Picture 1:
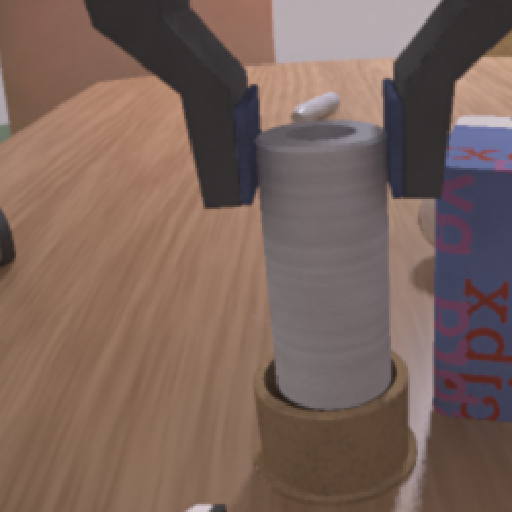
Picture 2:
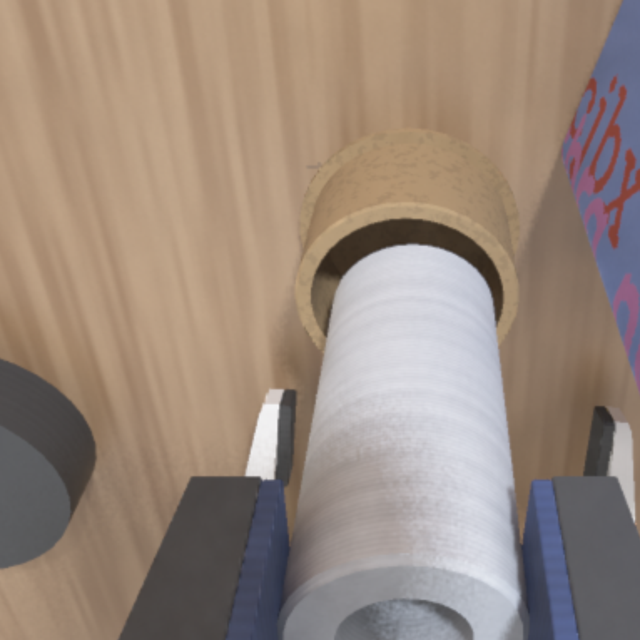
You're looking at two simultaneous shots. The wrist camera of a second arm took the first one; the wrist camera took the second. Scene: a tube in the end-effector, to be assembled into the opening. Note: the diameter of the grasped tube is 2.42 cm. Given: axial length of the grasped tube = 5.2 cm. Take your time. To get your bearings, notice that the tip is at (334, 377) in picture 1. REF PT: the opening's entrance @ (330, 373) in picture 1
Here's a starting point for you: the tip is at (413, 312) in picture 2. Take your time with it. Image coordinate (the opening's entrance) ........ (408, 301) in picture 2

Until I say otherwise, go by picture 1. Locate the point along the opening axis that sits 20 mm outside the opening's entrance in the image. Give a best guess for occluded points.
(324, 288)

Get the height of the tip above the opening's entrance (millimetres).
0.1 mm

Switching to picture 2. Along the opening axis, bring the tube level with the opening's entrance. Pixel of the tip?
(413, 312)

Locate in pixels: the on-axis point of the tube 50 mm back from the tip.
(405, 619)

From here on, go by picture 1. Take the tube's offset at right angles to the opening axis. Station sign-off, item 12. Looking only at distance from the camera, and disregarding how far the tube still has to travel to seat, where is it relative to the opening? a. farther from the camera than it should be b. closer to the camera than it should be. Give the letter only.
b

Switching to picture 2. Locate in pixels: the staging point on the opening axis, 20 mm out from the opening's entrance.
(404, 392)

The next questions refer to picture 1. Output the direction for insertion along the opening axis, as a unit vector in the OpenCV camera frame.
[0.02, 0.86, 0.52]

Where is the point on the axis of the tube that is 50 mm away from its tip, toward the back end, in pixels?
(321, 144)

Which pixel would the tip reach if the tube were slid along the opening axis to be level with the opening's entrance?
(334, 377)
